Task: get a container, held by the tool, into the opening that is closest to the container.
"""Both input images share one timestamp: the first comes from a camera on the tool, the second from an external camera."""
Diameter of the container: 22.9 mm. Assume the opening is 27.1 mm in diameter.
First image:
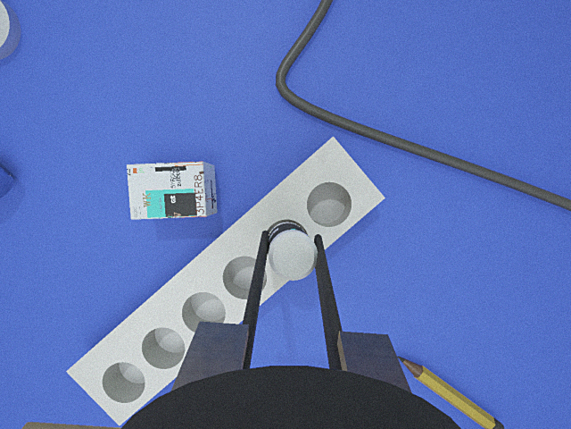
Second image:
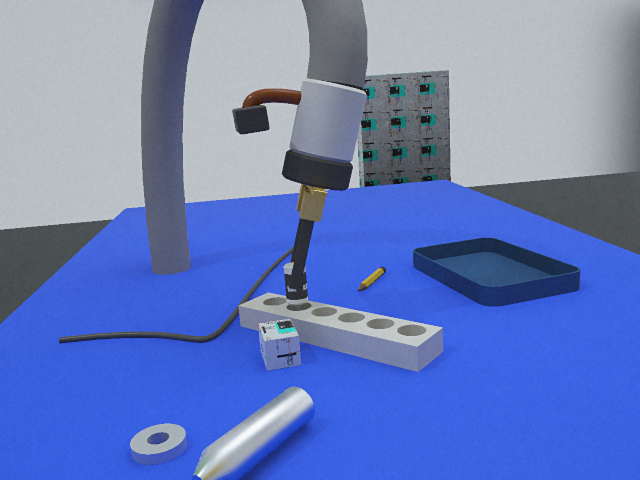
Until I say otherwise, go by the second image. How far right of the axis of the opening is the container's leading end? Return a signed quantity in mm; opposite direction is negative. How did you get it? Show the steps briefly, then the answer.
Leading end at [297, 302], opening at [298, 306]
Gap along the axis ≈ 4.3 mm
Pushed straight in, it lands at [297, 306]
Its miss has a component of 1.0 px left
Scale that way ≈ 0.94 px/mm
Offset = 1.0 / 0.94 = 1.1 mm
So: -1.1

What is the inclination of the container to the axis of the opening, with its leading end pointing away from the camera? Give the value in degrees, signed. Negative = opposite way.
-4
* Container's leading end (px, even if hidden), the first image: [286, 241]
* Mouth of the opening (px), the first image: [286, 241]
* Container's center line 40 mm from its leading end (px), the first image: [293, 256]
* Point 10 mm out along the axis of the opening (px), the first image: [286, 244]
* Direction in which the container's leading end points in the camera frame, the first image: [-0.07, -0.09, 0.99]
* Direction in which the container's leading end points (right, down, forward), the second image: [0.07, 0.98, 0.17]
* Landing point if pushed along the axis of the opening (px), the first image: [286, 239]
